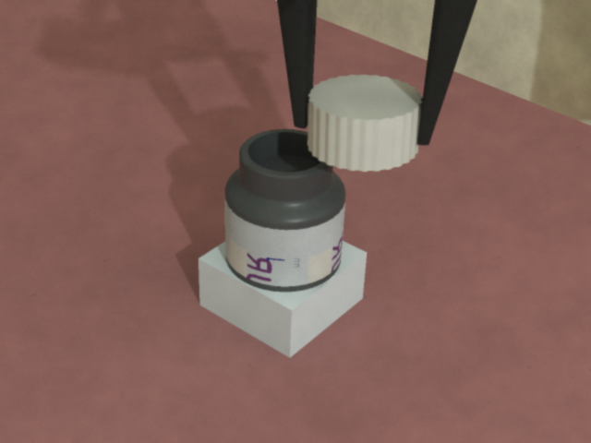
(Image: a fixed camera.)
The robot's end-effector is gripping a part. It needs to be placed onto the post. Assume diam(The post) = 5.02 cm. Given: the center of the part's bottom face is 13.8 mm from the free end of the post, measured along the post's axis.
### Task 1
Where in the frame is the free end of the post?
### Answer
[286, 151]
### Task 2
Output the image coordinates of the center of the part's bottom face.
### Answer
[362, 145]
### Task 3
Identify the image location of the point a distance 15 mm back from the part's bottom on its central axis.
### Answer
[364, 118]
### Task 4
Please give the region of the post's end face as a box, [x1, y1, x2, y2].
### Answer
[241, 129, 332, 175]
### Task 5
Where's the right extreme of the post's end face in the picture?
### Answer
[332, 154]
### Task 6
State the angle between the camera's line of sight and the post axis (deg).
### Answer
59 degrees
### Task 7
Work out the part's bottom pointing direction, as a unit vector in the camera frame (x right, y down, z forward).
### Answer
[0.00, 0.86, 0.51]
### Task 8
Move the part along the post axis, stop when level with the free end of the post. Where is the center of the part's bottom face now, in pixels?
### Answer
[361, 168]
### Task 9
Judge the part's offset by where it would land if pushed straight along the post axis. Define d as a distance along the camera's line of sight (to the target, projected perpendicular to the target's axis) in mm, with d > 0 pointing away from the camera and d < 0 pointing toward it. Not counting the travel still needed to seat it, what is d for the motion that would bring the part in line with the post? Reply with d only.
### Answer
13.2
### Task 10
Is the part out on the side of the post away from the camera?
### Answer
No
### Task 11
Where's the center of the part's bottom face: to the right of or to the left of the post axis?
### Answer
right
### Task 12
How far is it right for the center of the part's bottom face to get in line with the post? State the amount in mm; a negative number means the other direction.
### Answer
-39.2
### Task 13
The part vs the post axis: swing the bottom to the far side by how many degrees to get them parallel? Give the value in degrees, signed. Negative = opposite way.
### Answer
4
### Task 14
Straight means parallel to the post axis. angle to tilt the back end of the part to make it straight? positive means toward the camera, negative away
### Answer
+4°
